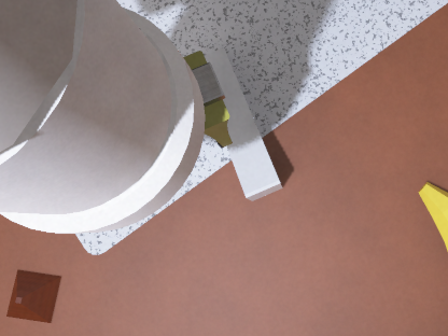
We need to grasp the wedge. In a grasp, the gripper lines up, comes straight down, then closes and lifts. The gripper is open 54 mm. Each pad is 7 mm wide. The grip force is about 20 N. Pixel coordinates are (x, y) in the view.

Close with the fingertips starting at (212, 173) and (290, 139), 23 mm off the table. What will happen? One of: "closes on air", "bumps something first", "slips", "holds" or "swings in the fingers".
holds
